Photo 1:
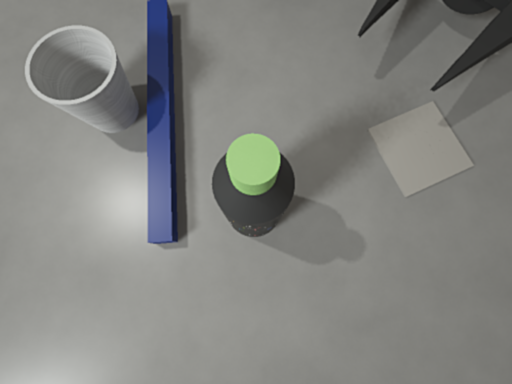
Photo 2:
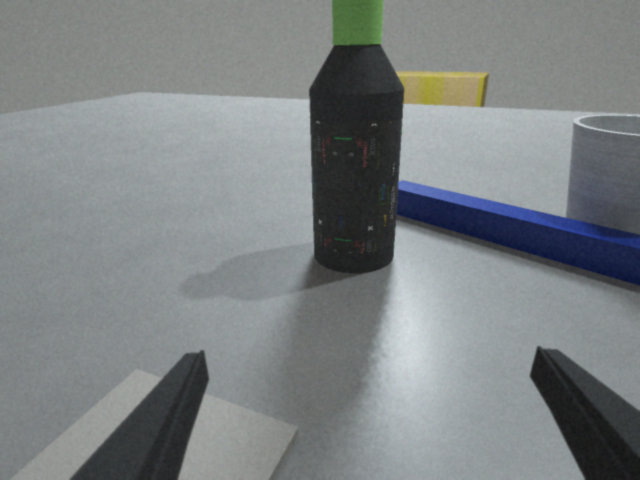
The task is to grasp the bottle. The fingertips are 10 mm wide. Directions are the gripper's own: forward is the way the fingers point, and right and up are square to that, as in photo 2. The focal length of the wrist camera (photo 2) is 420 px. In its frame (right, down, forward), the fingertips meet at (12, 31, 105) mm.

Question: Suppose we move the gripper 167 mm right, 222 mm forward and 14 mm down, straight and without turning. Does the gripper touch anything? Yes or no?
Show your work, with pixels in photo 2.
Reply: Path of the gripper's tip: (368, 362) to (567, 162)
Height above the table: 66 mm to 52 mm
After 225 mm, a finger hits the cup at (623, 170).
Answer: Yes
